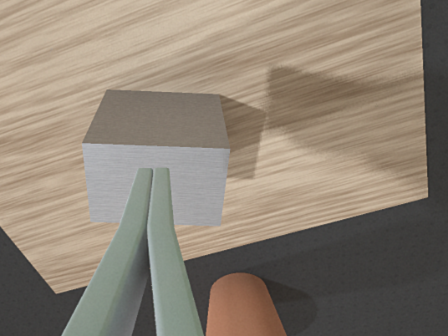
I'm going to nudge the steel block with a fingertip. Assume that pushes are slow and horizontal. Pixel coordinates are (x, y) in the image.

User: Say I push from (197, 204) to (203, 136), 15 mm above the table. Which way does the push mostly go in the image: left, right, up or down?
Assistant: up

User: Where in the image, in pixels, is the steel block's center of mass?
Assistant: (159, 153)

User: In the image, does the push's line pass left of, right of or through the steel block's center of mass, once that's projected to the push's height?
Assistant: Right of it

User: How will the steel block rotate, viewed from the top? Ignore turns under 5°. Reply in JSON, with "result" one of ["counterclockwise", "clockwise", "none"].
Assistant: {"result": "counterclockwise"}
